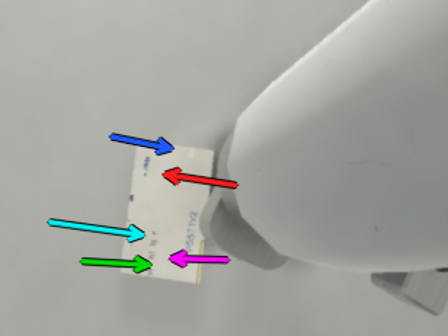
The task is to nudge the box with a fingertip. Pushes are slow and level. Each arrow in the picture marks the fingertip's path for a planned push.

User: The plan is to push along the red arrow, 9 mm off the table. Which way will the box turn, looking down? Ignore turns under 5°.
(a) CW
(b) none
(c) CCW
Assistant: c
